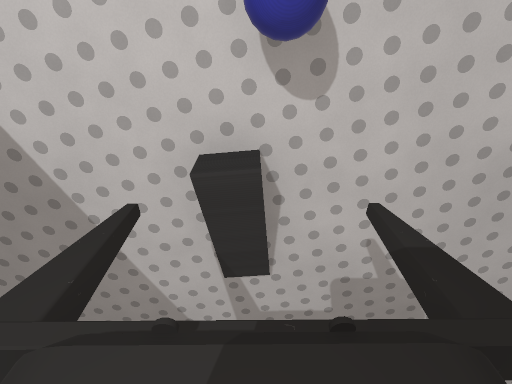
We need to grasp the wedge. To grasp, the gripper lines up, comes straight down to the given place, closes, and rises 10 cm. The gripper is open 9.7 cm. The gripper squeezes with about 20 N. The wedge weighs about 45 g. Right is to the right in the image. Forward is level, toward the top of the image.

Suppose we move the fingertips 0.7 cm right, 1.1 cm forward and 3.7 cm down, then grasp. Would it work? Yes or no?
No

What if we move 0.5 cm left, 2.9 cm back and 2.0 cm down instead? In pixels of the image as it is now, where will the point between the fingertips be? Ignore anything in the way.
(244, 231)

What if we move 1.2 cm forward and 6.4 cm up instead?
(253, 351)
